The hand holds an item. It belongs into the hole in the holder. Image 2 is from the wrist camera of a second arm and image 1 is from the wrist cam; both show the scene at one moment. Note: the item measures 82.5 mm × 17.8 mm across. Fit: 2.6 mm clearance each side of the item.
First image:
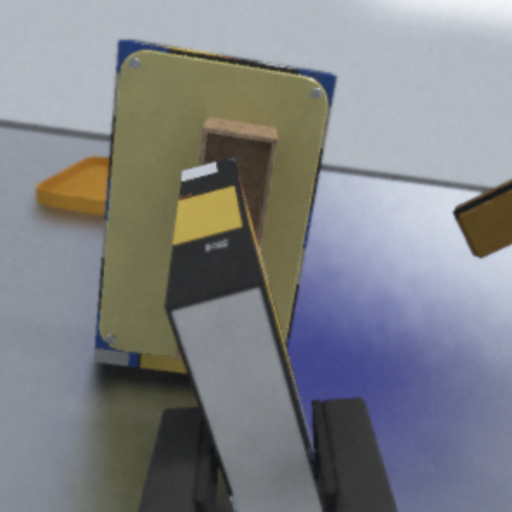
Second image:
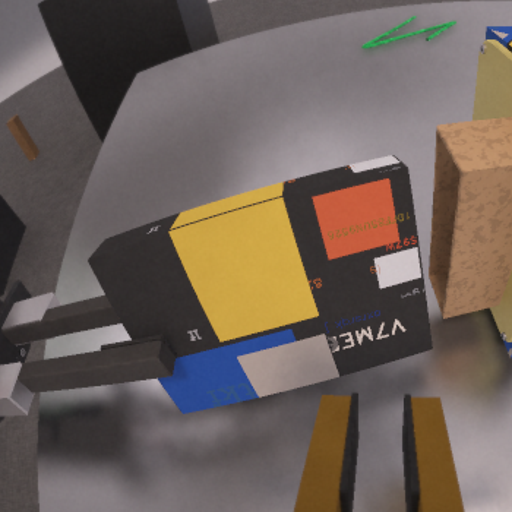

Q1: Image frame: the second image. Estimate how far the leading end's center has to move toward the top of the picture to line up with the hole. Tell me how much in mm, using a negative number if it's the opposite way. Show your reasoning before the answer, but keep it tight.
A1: Leading end at x=415, y=260, hole at x=441, y=237
Gap along the axis ≈ 12.6 mm
Pushed straight in, it lands at x=445, y=253
Its miss has a component of 16.9 px toward the bottom of the picture
Scale that way ≈ 2.46 px/mm
Offset = 16.9 / 2.46 = 6.9 mm
=> 6.9

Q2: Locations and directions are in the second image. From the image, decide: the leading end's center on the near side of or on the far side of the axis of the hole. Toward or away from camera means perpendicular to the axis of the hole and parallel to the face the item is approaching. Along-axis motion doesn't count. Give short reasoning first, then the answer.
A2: The second image: leading end at x=415, y=260, hole at x=441, y=237
The first image: leading end at x=240, y=274, hole at x=223, y=255
Let g be the gap along the axis, d the offset away from the second image's camera, and s the offset downward in the second image
s ≈ 6.8 mm
In the second image it looks 11.6 mm out along the axis: 0.97 g + 0.24 d - 0.01 s = 11.6
In the first image it looks 5.9 mm out along the axis: 0.31 g + 0.76 d + 0.57 s = 5.9
Solving: g = 12.6 mm, d = -2.5 mm
=> Near side

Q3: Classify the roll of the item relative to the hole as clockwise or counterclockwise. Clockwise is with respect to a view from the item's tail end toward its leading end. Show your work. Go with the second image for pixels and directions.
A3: Across its leading end, its midline runs from x=401, y=160 to x=426, y=336
Matched to the hole, that would run from x=416, y=182 to x=415, y=311
So it's rolled about 23° counterclockwise
=> Counterclockwise

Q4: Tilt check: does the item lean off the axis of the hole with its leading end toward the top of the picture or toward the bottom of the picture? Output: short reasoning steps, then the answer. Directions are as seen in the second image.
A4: Leading end at x=415, y=260
50 mm back along its center line: x=293, y=293
If it were straight, that would be at x=292, y=285
The difference has a component of 7.8 px toward the bottom of the picture
At about 2.57 px/mm, that's 7.8 / 2.57 = 3.0 mm
Its tail end leans asin(3.0 / 50) = 3° that way, so its leading end points toward the top of the picture
=> Up

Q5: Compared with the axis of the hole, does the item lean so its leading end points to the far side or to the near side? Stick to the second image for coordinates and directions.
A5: Far side

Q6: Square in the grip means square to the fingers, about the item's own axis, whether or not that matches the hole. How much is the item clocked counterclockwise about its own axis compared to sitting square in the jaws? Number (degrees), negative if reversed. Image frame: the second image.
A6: 11
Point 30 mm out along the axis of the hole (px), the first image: x=219, y=282
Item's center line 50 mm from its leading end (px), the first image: x=249, y=332
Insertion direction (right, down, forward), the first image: [-0.04, -0.34, 0.94]
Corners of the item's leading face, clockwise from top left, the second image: x=394, y=155, x=408, y=166, x=432, y=348, x=420, y=325
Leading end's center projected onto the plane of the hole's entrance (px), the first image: x=241, y=263
